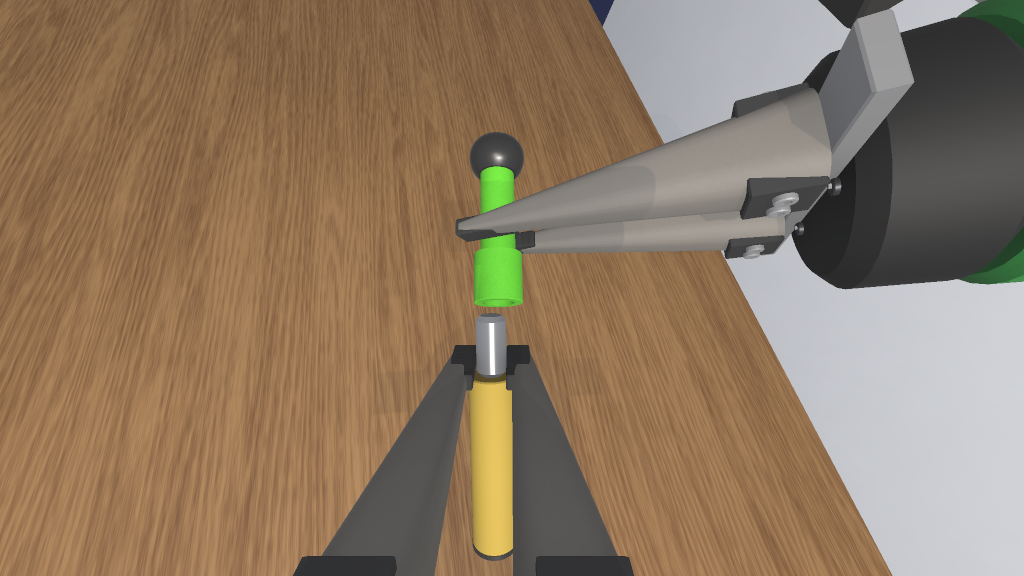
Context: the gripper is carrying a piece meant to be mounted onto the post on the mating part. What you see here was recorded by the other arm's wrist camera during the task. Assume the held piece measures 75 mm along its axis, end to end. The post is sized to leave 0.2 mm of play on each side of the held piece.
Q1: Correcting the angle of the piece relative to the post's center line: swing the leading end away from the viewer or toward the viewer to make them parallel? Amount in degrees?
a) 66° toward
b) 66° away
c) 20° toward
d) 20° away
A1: d
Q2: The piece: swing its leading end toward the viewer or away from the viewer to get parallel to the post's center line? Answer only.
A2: away
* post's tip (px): (490, 315)
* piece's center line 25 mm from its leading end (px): (497, 246)
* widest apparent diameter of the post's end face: 21 px
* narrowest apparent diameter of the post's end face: 4 px
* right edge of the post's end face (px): (501, 314)
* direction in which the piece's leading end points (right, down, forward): [0.02, 0.98, -0.22]
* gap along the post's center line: 5.4 mm
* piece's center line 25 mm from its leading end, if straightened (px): (497, 242)
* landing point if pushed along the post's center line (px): (498, 315)
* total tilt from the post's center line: 20°
